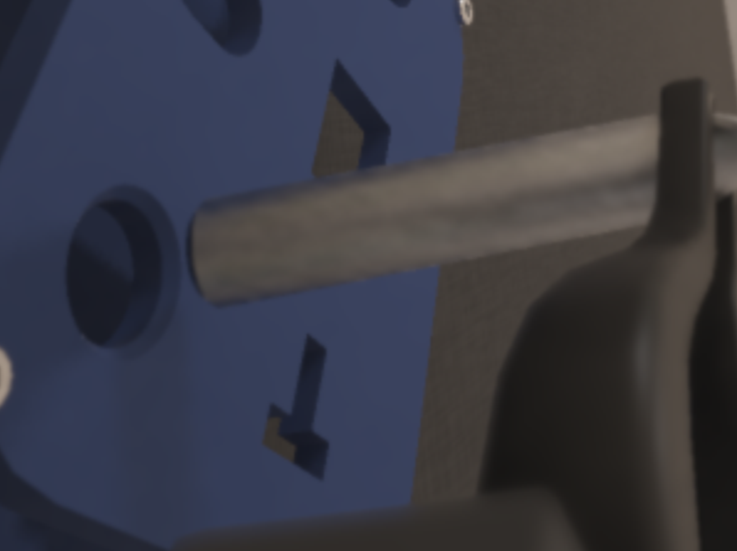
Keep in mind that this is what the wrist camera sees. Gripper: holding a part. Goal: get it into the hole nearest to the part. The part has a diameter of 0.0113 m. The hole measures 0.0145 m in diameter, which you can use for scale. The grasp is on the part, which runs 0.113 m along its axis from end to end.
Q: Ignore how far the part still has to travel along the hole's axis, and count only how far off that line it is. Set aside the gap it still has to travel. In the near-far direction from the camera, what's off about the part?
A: It's too far from the camera.
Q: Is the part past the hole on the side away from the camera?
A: Yes
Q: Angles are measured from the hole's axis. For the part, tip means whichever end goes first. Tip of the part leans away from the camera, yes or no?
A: No
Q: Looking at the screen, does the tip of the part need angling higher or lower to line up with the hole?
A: Higher
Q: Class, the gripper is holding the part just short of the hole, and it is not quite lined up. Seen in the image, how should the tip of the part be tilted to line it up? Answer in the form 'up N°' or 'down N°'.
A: up 2.8°
